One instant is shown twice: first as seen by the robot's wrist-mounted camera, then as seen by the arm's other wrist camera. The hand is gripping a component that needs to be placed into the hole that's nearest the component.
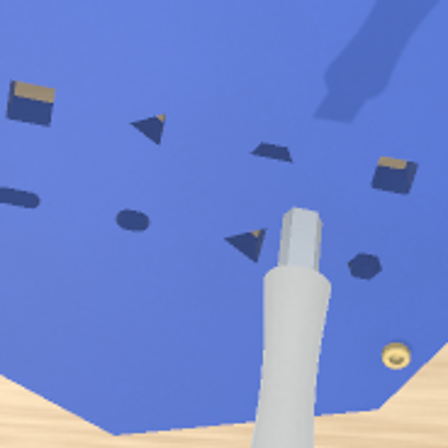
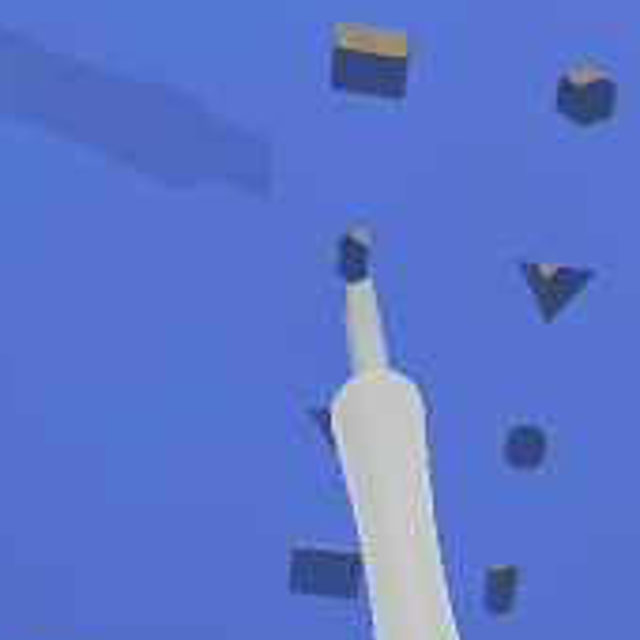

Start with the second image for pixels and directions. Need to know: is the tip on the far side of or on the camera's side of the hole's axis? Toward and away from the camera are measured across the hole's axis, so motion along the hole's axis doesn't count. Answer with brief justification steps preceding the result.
The second image: tip at (357, 303), hole at (353, 257)
The first image: tip at (304, 213), hole at (273, 151)
Let g be the gap along the axis, d the offset away from the second image's camera, and s the offset to the right in the second image
s ≈ 0.6 mm
In the second image it looks 3.2 mm out along the axis: 0.55 g + 0.83 d = 3.2
In the first image it looks 7.8 mm out along the axis: 0.54 g - 0.17 d + 0.83 s = 7.8
Solving: g = 12.2 mm, d = -4.2 mm
Final answer: Camera's side

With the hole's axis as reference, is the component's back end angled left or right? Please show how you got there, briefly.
Tip at (357, 303)
30 mm back along its center line: (409, 600)
If it were straight, that would be at (335, 581)
The difference has a component of 76.2 px right
At about 16.26 px/mm, that's 76.2 / 16.26 = 4.7 mm
Its back end leans asin(4.7 / 30) = 9° that way, so its tip points left
Final answer: Right

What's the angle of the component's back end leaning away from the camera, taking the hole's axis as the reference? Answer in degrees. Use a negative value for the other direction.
3

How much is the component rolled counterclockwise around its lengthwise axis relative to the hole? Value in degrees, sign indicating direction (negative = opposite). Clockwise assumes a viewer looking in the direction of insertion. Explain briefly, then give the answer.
Across its tip, its midline runs from (345, 303) to (369, 303)
Matched to the hole, that would run from (345, 303) to (369, 304)
So it's rolled about 1° counterclockwise
Final answer: 1
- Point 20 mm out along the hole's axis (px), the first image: (272, 240)
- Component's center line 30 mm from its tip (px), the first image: (286, 404)
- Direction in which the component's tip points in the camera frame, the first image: [0.17, -0.60, 0.78]
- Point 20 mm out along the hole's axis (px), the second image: (339, 413)
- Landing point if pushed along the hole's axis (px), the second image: (364, 211)
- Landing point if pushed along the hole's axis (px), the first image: (302, 161)
